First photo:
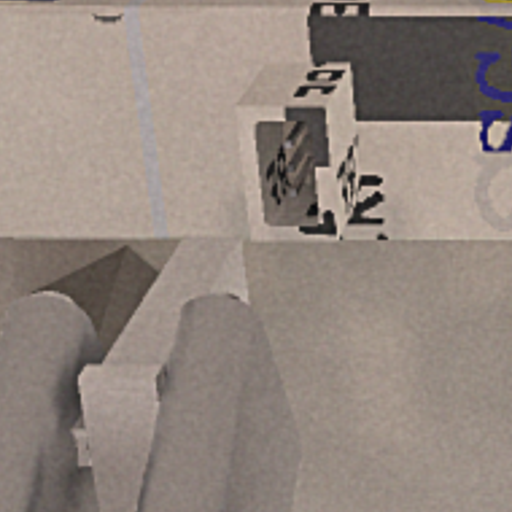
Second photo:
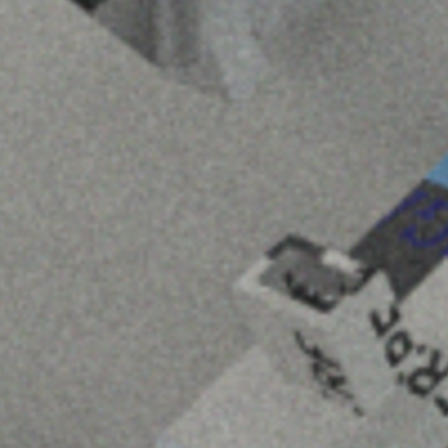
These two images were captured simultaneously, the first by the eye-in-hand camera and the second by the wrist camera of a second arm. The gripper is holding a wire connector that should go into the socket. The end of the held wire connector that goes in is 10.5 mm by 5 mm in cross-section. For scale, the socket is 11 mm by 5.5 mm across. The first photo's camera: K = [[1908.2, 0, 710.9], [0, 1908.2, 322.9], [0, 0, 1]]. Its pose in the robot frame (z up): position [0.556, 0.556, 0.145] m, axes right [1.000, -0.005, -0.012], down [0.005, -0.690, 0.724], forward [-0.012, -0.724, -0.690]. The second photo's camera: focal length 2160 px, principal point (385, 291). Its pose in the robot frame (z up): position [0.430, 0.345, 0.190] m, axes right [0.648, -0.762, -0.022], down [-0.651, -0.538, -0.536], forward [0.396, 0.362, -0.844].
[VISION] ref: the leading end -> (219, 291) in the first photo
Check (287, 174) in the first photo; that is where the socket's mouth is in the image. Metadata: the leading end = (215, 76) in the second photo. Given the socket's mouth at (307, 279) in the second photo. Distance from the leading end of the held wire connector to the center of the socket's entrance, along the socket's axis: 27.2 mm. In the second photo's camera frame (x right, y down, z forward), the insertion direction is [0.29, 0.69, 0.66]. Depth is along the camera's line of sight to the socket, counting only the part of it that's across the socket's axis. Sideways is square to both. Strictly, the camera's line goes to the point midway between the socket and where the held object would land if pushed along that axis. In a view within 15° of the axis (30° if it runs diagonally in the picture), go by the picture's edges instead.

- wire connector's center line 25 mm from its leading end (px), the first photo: (136, 435)
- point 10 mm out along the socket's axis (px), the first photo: (264, 213)
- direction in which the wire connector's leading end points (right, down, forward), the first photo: [0.01, -0.44, 0.90]
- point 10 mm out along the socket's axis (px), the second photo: (275, 209)
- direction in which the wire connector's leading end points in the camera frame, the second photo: [0.28, 0.69, 0.66]
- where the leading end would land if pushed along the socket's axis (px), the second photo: (307, 279)
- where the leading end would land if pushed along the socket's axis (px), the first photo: (287, 174)
